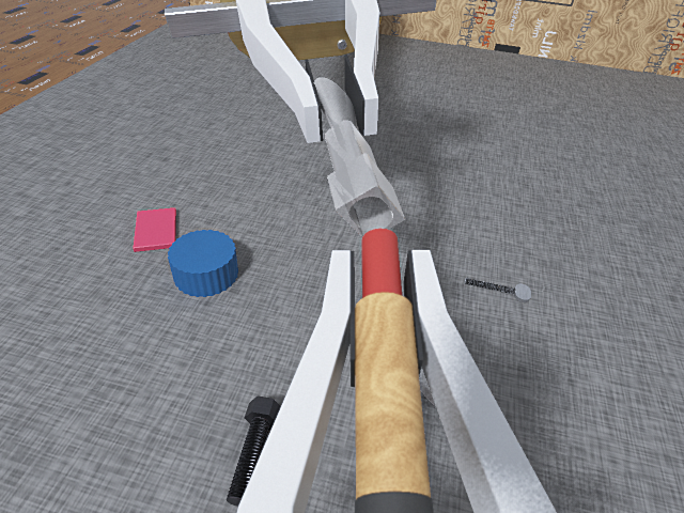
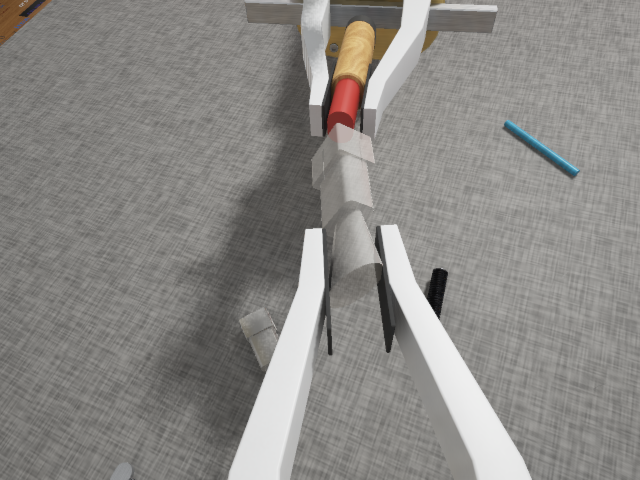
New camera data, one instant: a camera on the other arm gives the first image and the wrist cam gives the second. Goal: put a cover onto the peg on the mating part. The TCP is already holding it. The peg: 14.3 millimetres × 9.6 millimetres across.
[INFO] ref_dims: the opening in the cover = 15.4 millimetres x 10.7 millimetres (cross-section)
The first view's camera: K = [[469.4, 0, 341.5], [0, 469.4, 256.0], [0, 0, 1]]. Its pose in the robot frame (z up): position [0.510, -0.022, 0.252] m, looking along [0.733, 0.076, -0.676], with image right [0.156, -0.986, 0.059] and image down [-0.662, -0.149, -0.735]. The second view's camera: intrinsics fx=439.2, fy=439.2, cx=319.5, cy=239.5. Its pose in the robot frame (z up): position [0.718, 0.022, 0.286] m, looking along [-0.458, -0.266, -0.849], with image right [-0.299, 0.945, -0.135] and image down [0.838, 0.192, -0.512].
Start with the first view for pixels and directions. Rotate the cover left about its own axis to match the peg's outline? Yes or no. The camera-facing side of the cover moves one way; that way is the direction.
No
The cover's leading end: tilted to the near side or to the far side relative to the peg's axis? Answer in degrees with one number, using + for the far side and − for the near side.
1
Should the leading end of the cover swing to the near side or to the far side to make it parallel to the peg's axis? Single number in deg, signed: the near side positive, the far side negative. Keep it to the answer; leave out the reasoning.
1
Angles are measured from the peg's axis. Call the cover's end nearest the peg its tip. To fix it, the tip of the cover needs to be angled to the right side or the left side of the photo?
It needs to be angled to the left side.
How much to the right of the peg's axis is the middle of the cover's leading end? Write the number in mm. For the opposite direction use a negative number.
-1.8
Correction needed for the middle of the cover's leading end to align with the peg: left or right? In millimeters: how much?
Right, 1.8 mm
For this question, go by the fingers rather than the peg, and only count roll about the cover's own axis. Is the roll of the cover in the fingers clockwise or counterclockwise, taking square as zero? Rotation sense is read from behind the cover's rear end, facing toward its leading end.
Clockwise
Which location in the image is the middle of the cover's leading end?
(371,215)
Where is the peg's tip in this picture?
(379,246)
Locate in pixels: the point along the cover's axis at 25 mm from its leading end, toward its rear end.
(353,160)
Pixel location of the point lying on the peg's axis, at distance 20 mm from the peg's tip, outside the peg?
(376,195)
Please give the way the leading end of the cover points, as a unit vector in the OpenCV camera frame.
[0.19, 0.76, -0.62]
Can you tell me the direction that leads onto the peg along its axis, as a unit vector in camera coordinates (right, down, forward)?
[-0.01, 0.77, -0.64]
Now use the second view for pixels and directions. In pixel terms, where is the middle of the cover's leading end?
(340,148)
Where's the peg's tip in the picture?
(340,127)
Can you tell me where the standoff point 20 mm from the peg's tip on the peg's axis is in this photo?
(332,164)
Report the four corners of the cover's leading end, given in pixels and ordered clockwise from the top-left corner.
(336,121), (371,136), (343,173), (310,160)
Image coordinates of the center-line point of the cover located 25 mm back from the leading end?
(345,200)
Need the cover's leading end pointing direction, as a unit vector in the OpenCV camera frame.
[-0.03, -0.78, 0.63]
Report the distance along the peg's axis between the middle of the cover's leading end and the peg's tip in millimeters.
11.7 mm
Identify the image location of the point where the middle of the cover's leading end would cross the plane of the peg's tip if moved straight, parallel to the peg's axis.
(344,127)
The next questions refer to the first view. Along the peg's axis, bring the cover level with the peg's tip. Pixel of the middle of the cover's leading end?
(372,246)
